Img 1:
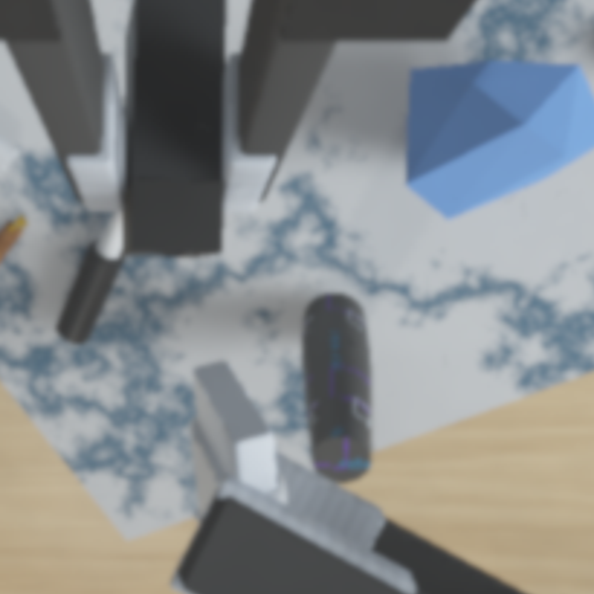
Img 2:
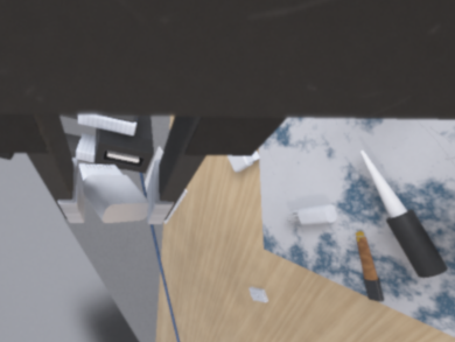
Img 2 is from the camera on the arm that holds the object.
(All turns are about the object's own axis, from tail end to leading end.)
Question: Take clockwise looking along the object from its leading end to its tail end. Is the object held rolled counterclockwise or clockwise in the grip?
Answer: Counterclockwise
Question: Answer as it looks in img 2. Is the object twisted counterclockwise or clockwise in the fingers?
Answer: Clockwise
